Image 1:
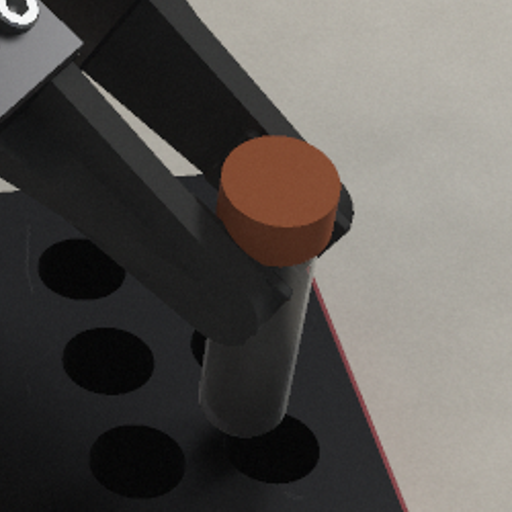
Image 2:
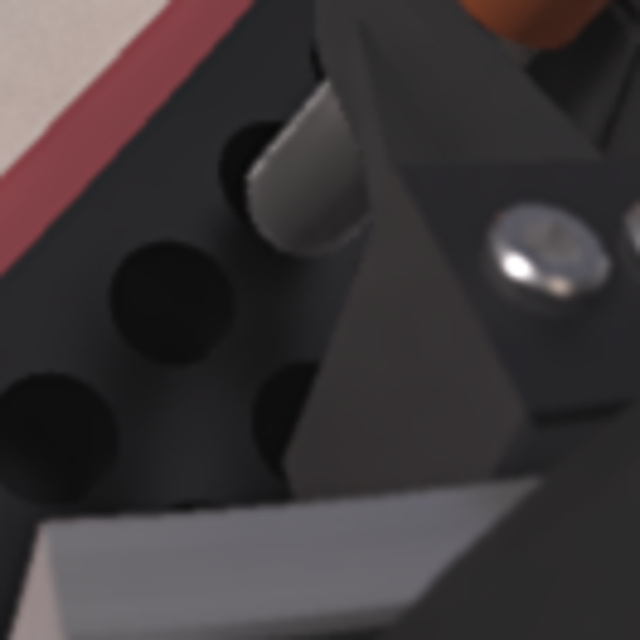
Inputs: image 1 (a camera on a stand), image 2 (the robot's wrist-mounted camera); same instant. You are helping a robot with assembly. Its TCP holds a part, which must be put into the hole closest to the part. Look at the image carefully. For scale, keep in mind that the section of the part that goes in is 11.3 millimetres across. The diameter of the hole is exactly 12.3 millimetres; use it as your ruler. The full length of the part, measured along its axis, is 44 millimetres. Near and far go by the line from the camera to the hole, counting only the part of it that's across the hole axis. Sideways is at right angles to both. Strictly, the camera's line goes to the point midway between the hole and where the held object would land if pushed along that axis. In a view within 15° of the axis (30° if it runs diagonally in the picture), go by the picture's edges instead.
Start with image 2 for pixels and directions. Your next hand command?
Tilt the part's upper end 8 deg toward the camera, pivoting on its lower end. Shift the part 3.4 mm left and 3.8 mm away from the camera. Then slide it straight in.
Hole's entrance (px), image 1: (271, 446)
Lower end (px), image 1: (241, 403)
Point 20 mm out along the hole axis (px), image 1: (289, 335)
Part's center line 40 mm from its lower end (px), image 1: (277, 202)
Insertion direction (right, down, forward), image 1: [-0.03, 0.79, 0.61]
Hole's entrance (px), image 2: (276, 177)
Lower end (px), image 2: (297, 207)
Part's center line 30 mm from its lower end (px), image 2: (465, 24)
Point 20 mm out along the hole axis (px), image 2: (353, 78)
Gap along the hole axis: 4.3 mm
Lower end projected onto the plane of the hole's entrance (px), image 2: (281, 225)
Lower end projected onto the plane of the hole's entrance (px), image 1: (238, 426)

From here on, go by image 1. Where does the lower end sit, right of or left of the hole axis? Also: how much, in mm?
Left, 4.5 mm

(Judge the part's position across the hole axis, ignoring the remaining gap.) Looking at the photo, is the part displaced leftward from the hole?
Yes

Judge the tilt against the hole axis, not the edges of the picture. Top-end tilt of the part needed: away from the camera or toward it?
The top end needs tilting 8° away from the camera.

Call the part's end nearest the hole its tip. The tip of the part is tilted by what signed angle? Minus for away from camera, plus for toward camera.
-8°
